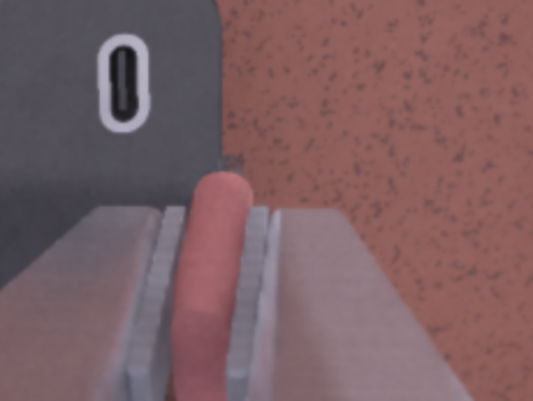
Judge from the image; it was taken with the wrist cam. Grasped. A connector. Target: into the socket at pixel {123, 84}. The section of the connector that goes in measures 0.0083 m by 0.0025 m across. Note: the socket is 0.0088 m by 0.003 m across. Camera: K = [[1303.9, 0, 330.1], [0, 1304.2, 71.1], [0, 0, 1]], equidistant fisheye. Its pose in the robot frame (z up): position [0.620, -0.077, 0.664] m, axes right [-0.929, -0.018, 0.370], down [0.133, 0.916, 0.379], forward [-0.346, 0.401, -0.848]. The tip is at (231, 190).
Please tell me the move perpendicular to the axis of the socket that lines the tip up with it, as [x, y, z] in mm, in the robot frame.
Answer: [7.3, -6.7, 0.0]
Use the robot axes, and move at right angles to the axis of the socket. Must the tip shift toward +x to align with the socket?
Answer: yes
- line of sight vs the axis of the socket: 27 degrees
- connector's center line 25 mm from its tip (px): (207, 334)
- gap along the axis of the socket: 13.8 mm
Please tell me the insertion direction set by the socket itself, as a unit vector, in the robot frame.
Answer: [0.00, 0.00, -1.00]
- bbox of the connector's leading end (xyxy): [218, 153, 245, 226]
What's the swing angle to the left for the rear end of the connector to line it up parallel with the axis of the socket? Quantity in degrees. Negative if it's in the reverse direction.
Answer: -23
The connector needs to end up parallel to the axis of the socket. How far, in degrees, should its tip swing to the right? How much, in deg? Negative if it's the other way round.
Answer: -23
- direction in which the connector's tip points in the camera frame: [0.01, -0.39, 0.92]
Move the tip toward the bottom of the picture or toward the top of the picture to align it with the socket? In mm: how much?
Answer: up, 6.8 mm
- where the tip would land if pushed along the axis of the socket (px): (192, 131)
